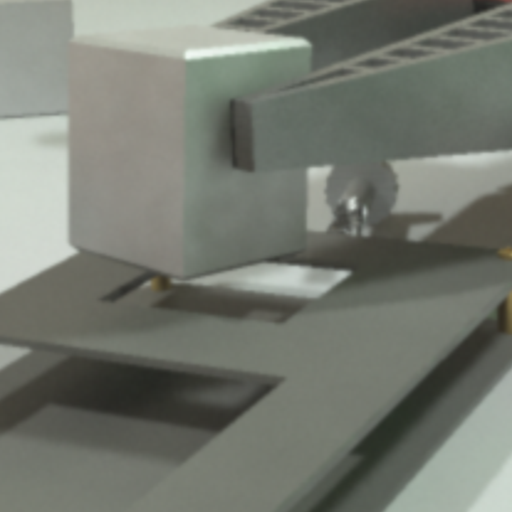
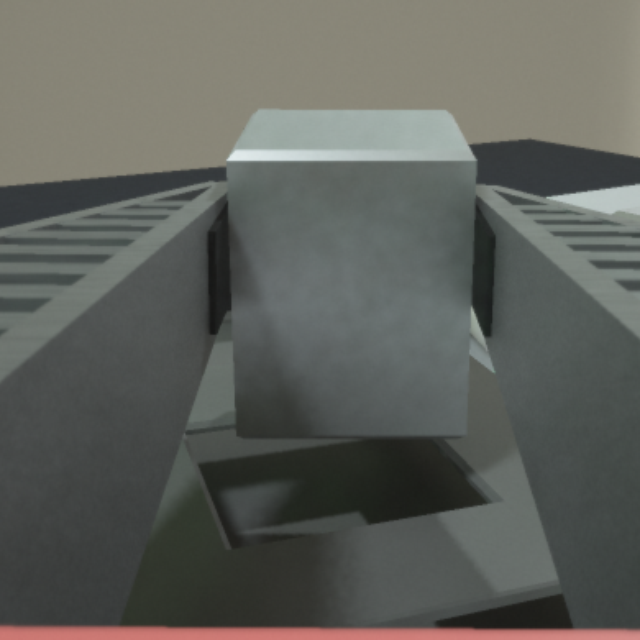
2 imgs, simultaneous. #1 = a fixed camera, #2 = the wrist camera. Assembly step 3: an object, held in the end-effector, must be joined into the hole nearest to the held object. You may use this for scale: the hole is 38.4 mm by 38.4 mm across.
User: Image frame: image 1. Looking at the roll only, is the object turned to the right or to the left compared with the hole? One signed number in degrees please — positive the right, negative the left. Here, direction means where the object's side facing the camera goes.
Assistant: -19
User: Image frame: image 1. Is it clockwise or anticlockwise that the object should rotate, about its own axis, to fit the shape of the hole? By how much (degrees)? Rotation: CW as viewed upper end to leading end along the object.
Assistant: 19° anticlockwise
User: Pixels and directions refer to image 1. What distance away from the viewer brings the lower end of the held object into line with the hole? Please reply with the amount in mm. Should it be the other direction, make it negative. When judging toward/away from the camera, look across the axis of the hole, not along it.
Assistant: 3.5
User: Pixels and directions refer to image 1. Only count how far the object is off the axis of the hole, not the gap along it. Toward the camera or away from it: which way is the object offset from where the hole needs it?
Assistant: Toward
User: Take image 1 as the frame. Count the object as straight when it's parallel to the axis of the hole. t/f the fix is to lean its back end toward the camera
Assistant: true
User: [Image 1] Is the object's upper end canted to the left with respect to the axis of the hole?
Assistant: no
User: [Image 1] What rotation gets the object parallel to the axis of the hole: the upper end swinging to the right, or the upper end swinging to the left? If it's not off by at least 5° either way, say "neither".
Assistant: neither
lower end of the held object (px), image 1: (186, 252)
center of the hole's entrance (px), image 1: (233, 281)
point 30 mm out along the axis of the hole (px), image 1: (227, 138)
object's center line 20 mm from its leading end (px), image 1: (188, 154)
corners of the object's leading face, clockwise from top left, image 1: (77, 250), (190, 226), (297, 254), (182, 281)
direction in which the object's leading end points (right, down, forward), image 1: [-0.01, 0.99, 0.16]
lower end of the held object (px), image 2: (351, 391)
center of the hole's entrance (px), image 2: (327, 459)
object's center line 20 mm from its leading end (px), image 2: (351, 275)
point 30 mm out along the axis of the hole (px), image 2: (329, 274)
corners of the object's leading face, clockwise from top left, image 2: (264, 351), (439, 351), (457, 439), (245, 439)
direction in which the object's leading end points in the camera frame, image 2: [-0.01, 0.96, 0.28]
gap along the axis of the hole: 7.7 mm
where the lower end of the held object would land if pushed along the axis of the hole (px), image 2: (351, 434)
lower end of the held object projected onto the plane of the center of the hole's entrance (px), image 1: (188, 288)
